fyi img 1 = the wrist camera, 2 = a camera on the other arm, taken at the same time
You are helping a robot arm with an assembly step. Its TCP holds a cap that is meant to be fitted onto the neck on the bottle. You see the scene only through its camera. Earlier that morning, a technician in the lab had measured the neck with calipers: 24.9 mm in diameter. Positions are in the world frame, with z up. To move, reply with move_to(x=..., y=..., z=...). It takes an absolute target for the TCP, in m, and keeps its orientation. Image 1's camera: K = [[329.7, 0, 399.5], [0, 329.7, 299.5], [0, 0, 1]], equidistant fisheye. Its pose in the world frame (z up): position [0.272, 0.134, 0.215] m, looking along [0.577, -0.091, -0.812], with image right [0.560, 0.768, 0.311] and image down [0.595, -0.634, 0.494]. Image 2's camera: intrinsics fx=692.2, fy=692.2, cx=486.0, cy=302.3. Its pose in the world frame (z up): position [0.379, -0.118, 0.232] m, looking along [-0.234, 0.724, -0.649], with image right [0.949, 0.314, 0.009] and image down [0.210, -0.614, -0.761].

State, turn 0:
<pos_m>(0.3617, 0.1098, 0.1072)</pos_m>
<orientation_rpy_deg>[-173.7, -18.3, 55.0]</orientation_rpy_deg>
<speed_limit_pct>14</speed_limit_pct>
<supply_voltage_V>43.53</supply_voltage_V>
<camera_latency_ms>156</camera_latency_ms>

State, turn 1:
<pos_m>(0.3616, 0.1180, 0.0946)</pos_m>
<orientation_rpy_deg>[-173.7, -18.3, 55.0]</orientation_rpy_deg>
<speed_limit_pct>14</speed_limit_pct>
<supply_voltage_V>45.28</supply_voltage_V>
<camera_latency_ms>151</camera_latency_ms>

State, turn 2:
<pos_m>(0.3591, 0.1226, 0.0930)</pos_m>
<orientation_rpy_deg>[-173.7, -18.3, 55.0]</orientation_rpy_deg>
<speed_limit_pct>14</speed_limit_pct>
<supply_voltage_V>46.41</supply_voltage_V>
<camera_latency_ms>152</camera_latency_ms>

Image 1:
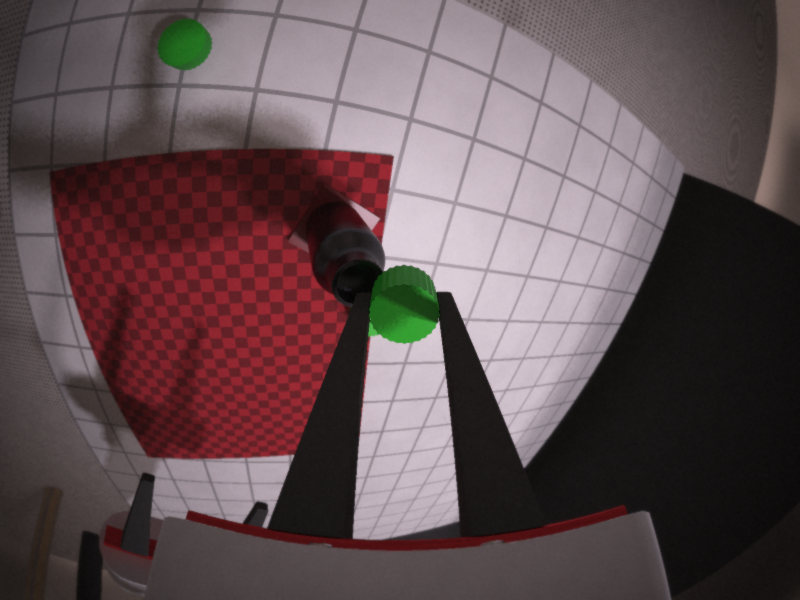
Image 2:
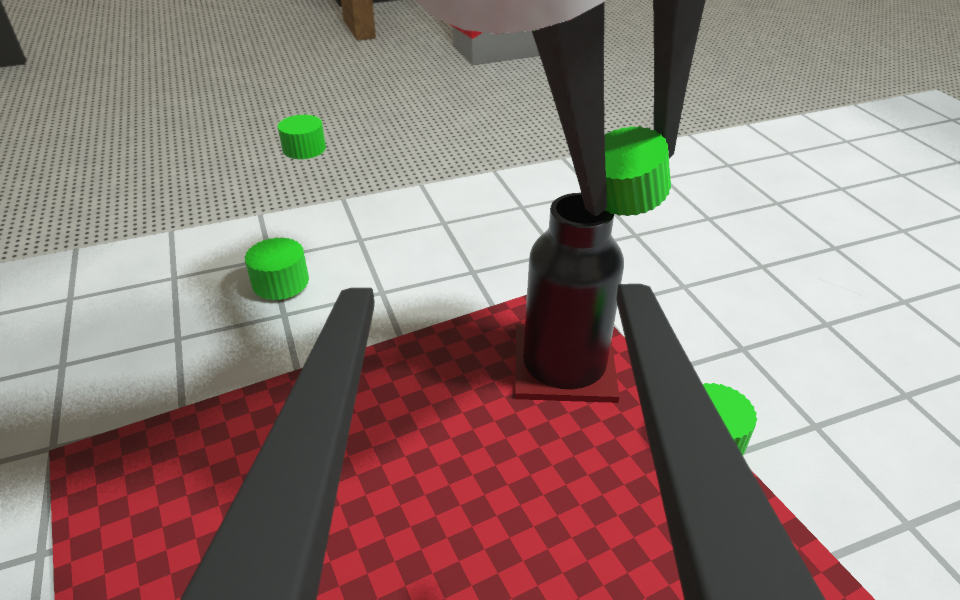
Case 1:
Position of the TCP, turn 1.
(0.3616, 0.1180, 0.0946)
